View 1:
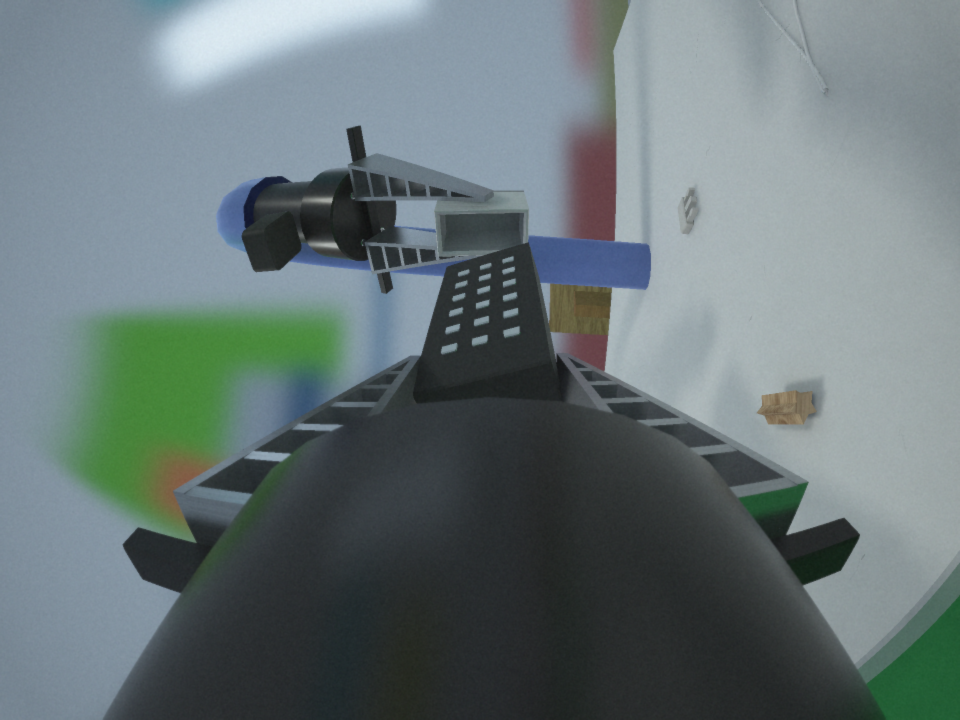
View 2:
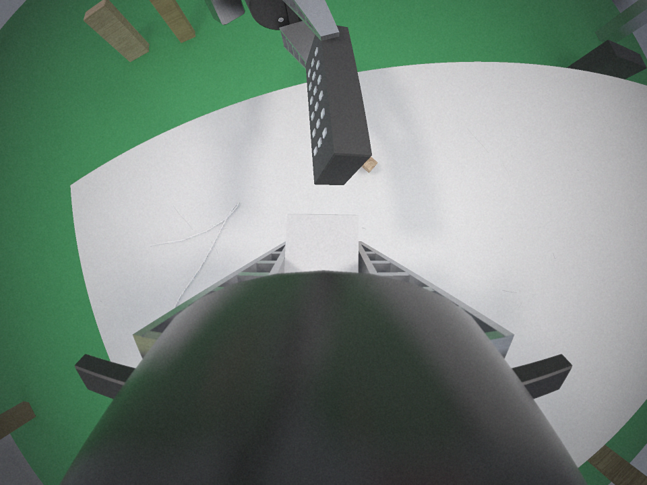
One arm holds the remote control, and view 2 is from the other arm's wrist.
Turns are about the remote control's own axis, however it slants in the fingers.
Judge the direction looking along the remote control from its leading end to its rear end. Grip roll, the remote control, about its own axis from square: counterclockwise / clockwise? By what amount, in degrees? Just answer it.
17° clockwise
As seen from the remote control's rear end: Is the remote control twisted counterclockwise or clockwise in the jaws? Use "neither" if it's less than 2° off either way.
Counterclockwise
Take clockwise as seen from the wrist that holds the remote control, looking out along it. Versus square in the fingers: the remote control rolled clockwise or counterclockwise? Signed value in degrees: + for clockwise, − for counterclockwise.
-17
